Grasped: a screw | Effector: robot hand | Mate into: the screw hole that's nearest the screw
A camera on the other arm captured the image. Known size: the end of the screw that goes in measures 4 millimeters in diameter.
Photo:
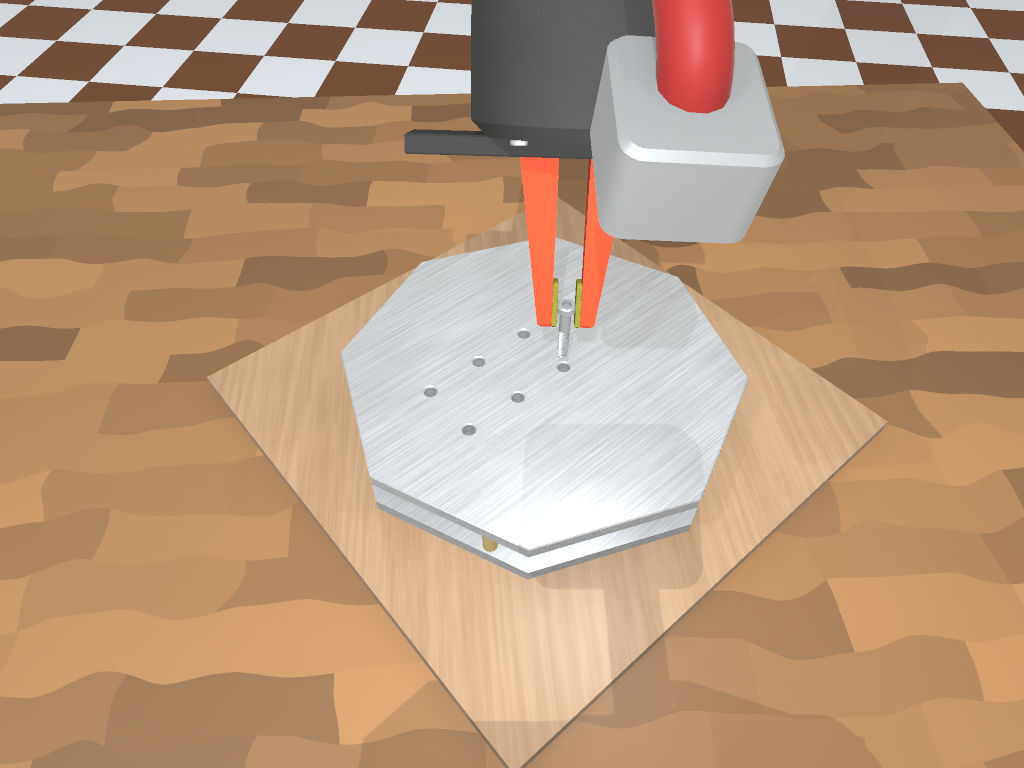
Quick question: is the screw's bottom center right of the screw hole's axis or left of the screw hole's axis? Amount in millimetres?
left, 0.9 mm
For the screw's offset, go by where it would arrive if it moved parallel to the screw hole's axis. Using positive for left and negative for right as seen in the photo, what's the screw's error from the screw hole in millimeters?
+0.9 mm
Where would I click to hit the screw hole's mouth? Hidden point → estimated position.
[563, 366]
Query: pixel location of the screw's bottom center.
[562, 354]
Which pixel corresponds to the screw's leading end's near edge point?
[561, 358]
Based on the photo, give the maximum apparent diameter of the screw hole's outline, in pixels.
12 px
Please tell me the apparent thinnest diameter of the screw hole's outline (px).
9 px
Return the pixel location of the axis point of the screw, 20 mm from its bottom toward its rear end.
[565, 314]
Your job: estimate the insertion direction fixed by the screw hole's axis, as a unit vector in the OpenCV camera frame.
[-0.01, 0.64, 0.76]
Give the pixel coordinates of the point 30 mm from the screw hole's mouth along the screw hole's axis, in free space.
[568, 307]
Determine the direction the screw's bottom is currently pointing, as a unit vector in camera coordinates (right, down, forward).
[-0.01, 0.65, 0.76]
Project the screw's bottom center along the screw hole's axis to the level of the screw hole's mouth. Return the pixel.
[561, 366]
